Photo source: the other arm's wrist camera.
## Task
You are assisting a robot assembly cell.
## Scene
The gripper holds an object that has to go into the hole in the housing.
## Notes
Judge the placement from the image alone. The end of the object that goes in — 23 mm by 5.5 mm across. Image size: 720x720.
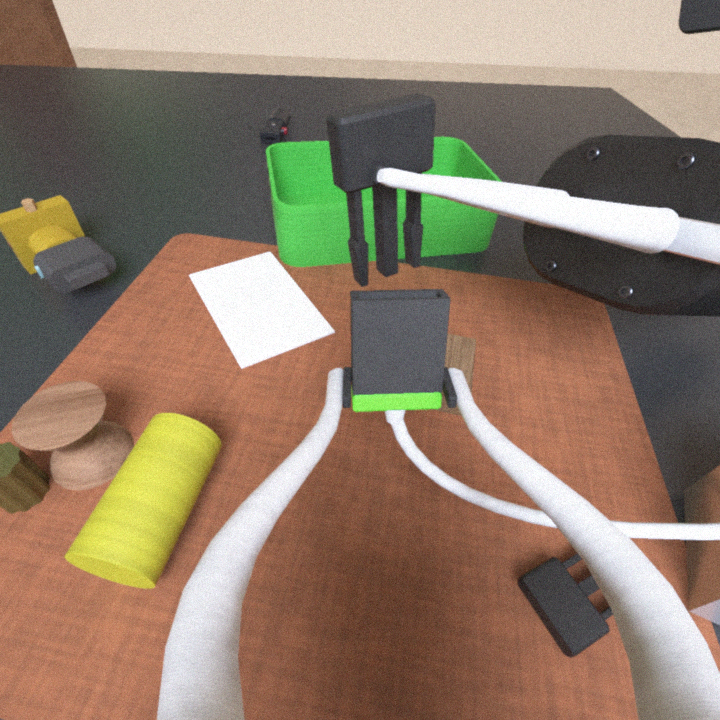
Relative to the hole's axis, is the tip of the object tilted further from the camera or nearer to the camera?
Further

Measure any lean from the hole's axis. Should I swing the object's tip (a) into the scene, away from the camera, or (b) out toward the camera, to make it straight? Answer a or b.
b

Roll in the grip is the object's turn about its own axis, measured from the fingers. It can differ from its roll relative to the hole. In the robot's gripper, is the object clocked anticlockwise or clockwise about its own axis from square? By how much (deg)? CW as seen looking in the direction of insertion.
0°

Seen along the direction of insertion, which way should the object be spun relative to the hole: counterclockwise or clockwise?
It should be spun clockwise.

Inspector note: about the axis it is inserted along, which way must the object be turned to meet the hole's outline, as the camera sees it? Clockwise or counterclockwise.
clockwise

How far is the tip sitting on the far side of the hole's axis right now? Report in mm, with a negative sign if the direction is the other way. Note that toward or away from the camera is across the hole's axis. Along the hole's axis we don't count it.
11.8

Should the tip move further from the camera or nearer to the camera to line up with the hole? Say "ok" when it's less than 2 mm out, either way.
Nearer

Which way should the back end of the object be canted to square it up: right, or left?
It should be canted right.

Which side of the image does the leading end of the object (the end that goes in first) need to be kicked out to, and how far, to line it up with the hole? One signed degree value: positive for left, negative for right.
3°

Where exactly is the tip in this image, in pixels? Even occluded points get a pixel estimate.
(387, 272)

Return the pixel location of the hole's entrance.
(399, 294)

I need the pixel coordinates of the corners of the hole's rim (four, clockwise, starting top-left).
(357, 292), (437, 290), (442, 296), (358, 298)

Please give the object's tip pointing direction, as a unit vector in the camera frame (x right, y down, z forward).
[0.08, 0.73, 0.68]

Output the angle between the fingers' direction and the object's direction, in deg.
112°

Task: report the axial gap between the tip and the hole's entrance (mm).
3.5 mm

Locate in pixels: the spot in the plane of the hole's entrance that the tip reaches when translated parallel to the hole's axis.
(387, 283)
